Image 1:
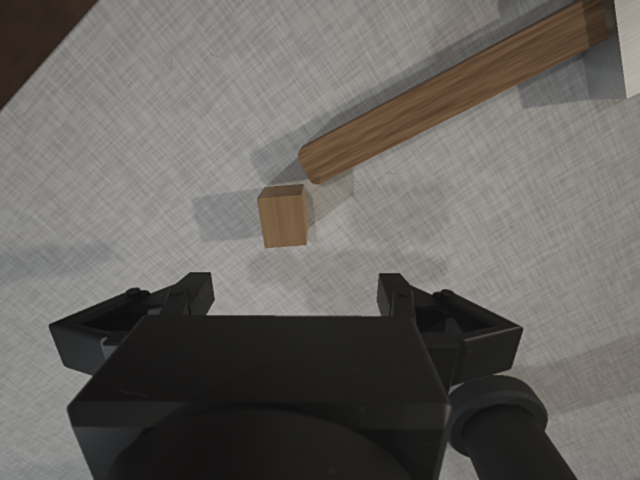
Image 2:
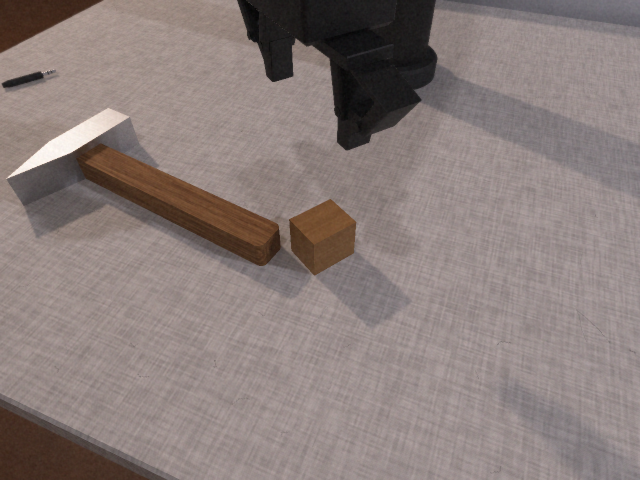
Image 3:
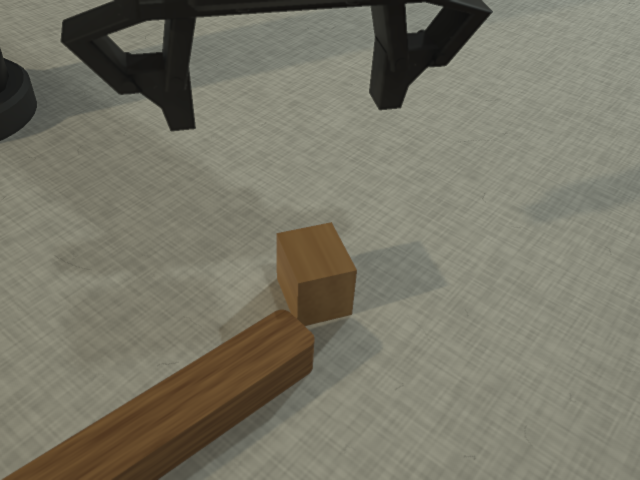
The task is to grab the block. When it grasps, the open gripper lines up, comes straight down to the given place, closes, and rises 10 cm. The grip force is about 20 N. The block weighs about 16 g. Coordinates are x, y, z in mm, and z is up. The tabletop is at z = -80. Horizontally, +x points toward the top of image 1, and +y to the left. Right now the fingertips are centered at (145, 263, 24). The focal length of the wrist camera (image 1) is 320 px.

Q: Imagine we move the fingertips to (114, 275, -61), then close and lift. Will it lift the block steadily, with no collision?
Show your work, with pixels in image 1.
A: Open fingertips: (239, 261) and (337, 261)
Their height above the table: 19 mm
Way in: clear.
Between the pads: nothing. They close 8 mm to the side of it.
Answer: No

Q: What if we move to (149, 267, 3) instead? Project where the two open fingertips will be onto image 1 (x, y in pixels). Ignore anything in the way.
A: (217, 254) and (362, 255)

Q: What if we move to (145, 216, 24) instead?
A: (327, 286) and (491, 287)
